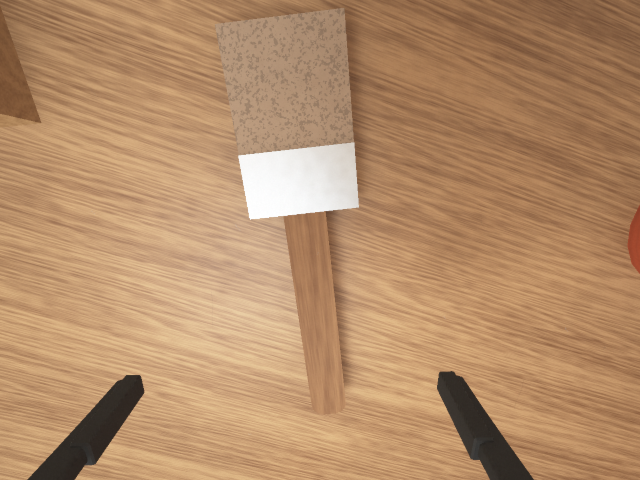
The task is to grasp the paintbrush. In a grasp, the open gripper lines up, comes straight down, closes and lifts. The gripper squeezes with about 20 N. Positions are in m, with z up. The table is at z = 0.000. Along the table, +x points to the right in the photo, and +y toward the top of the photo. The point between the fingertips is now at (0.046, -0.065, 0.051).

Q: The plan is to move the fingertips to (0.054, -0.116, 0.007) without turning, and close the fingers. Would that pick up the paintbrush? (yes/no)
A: yes
